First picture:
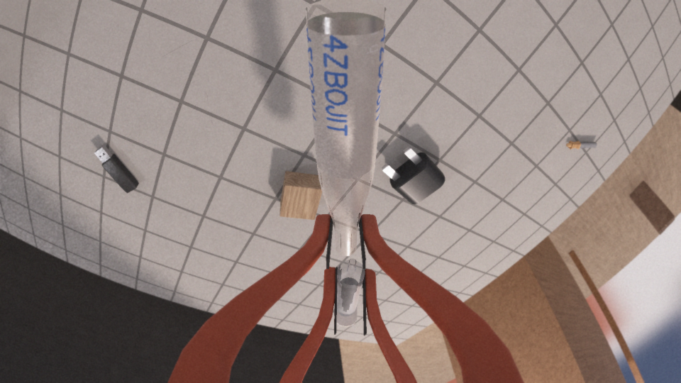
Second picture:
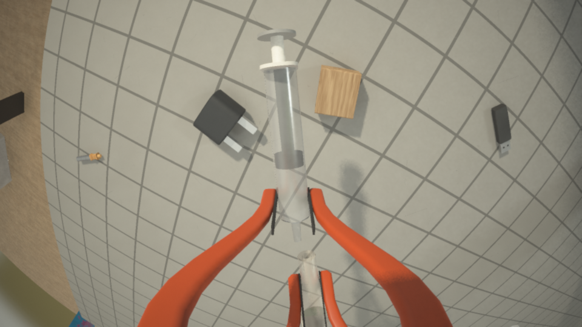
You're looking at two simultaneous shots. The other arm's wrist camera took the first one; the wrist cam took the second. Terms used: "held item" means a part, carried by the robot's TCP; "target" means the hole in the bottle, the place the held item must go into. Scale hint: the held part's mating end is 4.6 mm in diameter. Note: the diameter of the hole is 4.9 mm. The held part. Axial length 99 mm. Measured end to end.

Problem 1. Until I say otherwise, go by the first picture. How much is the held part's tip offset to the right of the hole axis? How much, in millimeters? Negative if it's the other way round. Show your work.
Leading end at (352, 261), hole at (345, 247)
Gap along the axis ≈ 11.6 mm
Pushed straight in, it lands at (353, 249)
Its miss has a component of 7.1 px to the right
Scale that way ≈ 2.2 px/mm
Offset = 7.1 / 2.2 = 3.2 mm
So: 3.2
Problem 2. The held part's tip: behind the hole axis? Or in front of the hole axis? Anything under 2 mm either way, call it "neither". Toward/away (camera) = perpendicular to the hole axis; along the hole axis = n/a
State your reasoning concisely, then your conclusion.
The first picture: leading end at (352, 261), hole at (345, 247)
The second picture: leading end at (297, 240), hole at (306, 255)
Let g be the gap along the axis, d the offset away from the first picture's camera, and s the offset to the right in the first picture
s ≈ 3.2 mm
In the first picture it looks 7.2 mm out along the axis: 0.53 g - 0.84 d + 0.02 s = 7.2
In the second picture it looks 8.4 mm out along the axis: 0.78 g + 0.63 d + 0.01 s = 8.4
Solving: g = 11.7 mm, d = -1.1 mm
So: neither
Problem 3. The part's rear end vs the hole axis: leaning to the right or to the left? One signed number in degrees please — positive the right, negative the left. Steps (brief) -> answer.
Leading end at (352, 261)
50 mm back along its center line: (348, 293)
If it were straight, that would be at (351, 301)
The difference has a component of 3.4 px to the left
At about 1.62 px/mm, that's 3.4 / 1.62 = 2.1 mm
Its rear end leans asin(2.1 / 50) = 2° that way, so its leading end points to the right
So: -2
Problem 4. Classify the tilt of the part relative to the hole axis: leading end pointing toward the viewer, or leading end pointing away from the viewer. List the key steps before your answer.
Leading end at (352, 261)
50 mm back along its center line: (348, 293)
If it were straight, that would be at (351, 301)
The difference has a component of 8.1 px away from the viewer
At about 1.46 px/mm, that's 8.1 / 1.46 = 5.5 mm
Its rear end leans asin(5.5 / 50) = 6° that way, so its leading end points toward the viewer
So: toward
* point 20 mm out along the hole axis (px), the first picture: (345, 268)
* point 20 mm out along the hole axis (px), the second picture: (301, 224)
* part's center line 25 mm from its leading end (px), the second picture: (292, 194)
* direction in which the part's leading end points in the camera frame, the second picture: [0.10, 0.97, 0.22]
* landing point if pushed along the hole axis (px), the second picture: (300, 257)
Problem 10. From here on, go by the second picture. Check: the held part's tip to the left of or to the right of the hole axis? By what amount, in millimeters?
3.3 mm left
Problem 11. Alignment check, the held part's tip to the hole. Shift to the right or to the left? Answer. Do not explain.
right
